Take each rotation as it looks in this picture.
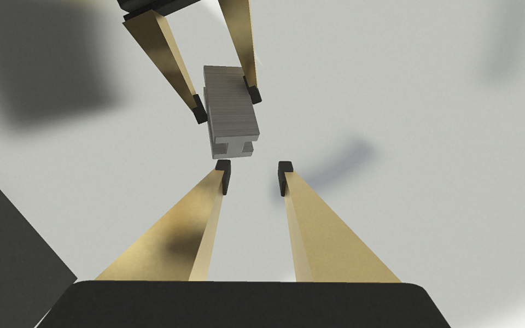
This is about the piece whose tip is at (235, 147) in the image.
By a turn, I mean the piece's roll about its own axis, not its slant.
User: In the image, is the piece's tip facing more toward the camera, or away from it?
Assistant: Toward

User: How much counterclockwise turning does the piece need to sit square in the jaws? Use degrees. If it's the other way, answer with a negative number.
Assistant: 29
